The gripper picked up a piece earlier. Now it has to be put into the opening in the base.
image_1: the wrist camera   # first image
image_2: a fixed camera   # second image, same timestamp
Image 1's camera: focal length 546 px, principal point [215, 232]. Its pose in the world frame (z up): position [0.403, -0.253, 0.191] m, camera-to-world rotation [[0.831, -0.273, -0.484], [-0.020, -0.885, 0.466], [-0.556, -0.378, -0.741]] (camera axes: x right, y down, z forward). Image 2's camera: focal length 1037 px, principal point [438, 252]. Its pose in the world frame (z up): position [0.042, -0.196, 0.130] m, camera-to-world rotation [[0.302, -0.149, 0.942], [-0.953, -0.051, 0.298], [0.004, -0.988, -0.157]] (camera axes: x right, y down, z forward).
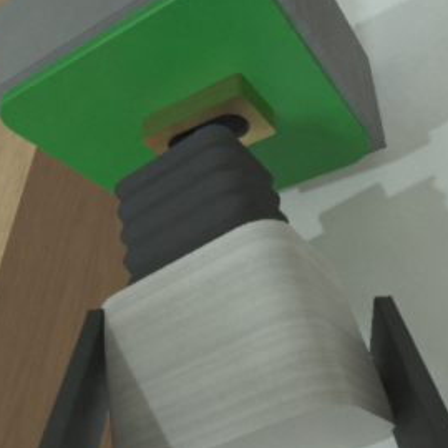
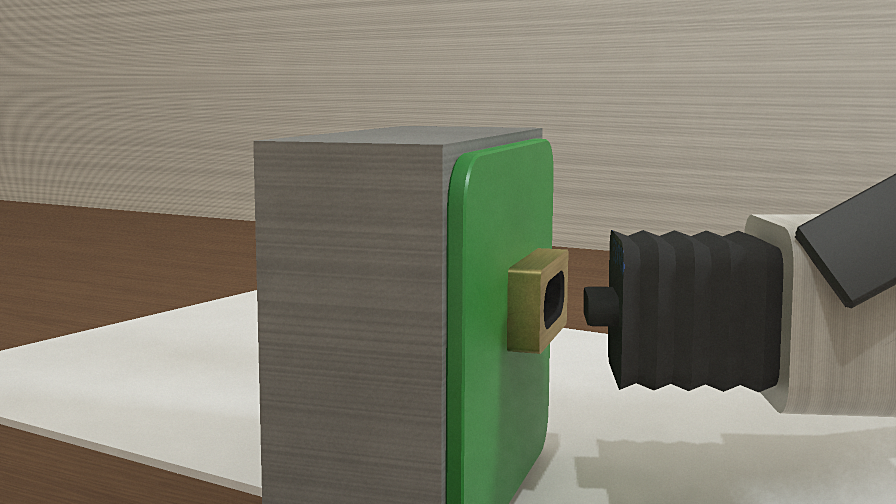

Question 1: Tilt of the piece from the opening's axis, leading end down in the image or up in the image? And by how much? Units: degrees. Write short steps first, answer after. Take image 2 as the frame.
Leading end at [585, 305]
50 mm back along its center line: [774, 307]
If it were straight, that would be at [780, 318]
The difference has a component of 10.4 px up in the image
At about 3.82 px/mm, that's 10.4 / 3.82 = 2.7 mm
Its back end leans asin(2.7 / 50) = 3° that way, so its leading end points down in the image
Answer: down, 3°
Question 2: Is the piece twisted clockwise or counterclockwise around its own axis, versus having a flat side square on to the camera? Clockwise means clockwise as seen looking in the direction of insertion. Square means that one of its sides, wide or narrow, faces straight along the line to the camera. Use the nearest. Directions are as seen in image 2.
counterclockwise
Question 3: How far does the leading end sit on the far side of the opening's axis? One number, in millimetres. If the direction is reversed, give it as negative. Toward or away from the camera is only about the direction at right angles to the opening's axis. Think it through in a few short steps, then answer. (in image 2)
Image 2: leading end at [585, 305], opening at [554, 299]
Image 1: leading end at [191, 168], opening at [207, 136]
Let g be the gap along the axis, d the offset away from image 2's camera, and s the offset downward in image 2
s ≈ 1.3 mm
In image 2 it looks 8.5 mm out along the axis: 0.98 g + 0.19 d = 8.5
In image 1 it looks -5.3 mm across the axis (right is positive): 0.93 d + 0.38 s = -5.3
Solving: g = 9.9 mm, d = -6.2 mm
Answer: -6.2
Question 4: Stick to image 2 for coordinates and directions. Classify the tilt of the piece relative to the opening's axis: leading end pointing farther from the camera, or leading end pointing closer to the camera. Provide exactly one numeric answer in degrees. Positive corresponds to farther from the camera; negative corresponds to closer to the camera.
-13
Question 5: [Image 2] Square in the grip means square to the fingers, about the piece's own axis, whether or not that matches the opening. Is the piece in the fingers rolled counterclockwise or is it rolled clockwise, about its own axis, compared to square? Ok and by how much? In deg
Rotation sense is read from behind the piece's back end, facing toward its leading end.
counterclockwise, 29°
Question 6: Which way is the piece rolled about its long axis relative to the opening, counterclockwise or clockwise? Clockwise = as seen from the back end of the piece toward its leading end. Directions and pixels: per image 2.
clockwise
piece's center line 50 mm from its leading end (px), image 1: [224, 302]
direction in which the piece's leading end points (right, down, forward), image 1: [-0.20, -0.80, 0.57]
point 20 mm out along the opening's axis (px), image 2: [626, 303]
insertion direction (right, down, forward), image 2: [-0.95, -0.05, 0.30]
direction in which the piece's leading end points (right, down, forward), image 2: [-1.00, -0.01, 0.08]
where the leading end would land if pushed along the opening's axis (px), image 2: [550, 303]
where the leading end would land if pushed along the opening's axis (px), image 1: [191, 143]
